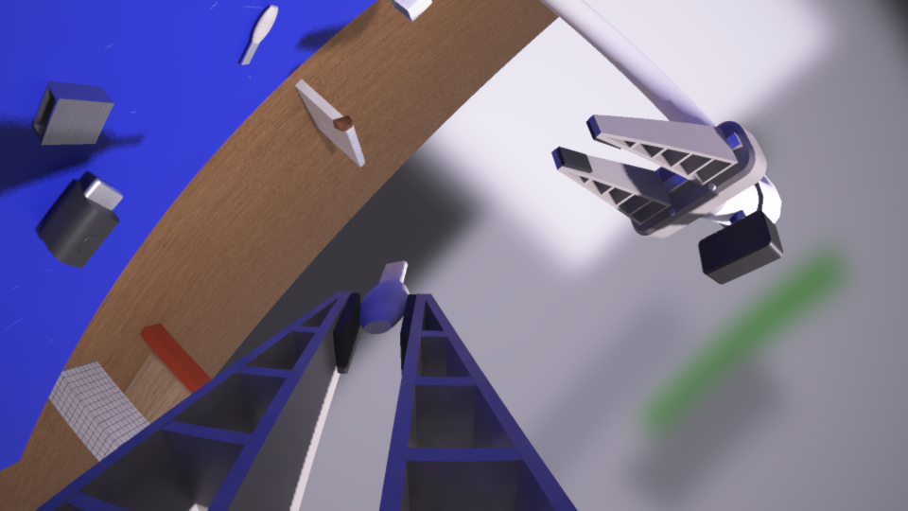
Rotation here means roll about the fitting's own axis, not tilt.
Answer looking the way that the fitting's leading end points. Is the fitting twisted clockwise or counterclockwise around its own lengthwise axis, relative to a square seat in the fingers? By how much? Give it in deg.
Counterclockwise, 12 degrees
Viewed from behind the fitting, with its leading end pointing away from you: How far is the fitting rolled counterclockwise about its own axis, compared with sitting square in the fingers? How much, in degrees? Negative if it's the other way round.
12
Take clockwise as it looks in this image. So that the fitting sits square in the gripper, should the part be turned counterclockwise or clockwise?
Clockwise
